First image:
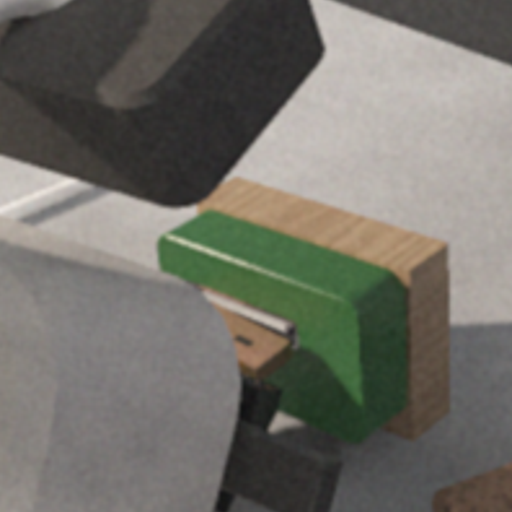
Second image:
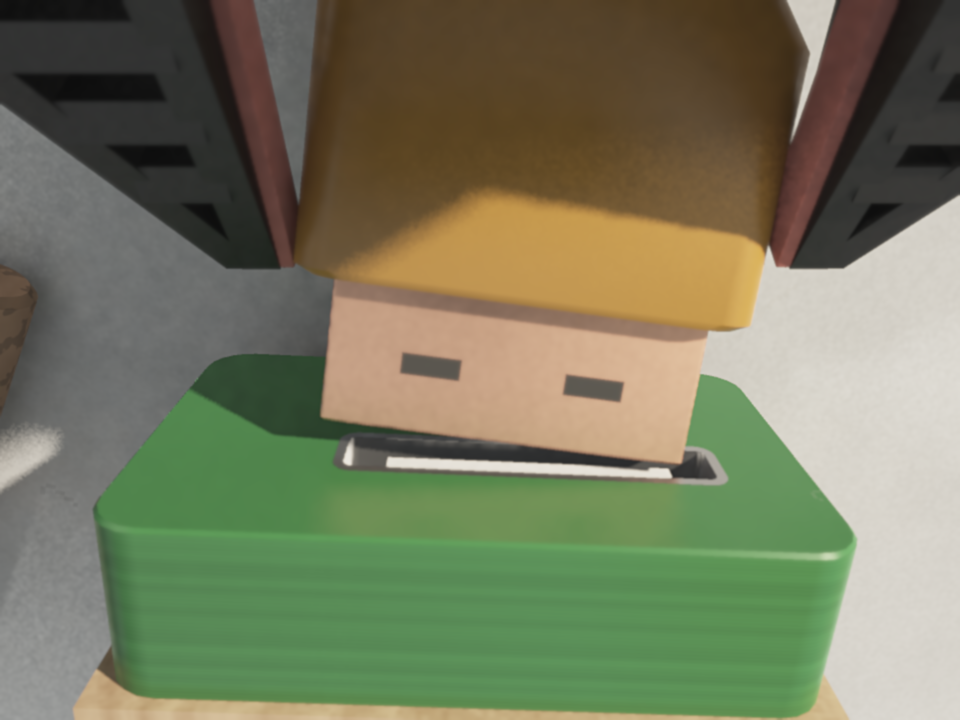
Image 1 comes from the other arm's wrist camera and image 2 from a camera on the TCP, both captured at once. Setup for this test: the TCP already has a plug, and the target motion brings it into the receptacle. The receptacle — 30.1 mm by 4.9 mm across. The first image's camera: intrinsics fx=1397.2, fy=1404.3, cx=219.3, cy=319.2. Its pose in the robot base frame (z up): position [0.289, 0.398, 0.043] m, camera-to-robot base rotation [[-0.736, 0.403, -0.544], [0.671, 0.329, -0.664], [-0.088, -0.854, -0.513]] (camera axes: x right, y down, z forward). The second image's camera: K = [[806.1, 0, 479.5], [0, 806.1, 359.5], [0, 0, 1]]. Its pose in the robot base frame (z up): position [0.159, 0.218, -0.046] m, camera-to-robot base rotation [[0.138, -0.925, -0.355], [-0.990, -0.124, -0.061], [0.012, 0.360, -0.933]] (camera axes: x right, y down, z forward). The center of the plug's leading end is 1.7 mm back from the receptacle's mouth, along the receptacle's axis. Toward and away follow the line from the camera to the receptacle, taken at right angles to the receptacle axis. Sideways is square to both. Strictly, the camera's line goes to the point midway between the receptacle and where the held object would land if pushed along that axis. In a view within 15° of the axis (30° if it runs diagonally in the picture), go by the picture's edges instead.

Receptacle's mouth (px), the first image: (239, 313)
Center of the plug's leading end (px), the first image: (243, 323)
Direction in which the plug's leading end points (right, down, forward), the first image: [0.72, -0.52, 0.46]
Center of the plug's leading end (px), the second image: (501, 435)
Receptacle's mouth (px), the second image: (530, 458)
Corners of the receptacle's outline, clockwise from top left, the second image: (351, 437), (702, 451), (719, 480), (342, 465)
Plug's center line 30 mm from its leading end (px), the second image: (560, 52)
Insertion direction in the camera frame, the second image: [-0.05, 0.93, 0.36]
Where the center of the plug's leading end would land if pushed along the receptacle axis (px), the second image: (500, 453)
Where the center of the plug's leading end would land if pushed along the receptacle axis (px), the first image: (248, 319)

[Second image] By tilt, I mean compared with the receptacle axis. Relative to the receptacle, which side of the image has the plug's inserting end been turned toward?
Left

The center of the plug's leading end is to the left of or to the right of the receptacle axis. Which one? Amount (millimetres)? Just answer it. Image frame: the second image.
Left, 3 mm

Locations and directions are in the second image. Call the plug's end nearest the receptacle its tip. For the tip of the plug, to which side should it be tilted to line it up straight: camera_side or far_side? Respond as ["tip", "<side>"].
["tip", "far_side"]

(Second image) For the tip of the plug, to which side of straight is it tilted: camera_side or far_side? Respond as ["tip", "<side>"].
["tip", "camera_side"]

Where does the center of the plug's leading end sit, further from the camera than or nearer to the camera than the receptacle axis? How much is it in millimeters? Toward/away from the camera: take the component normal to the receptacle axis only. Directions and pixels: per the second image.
0 mm
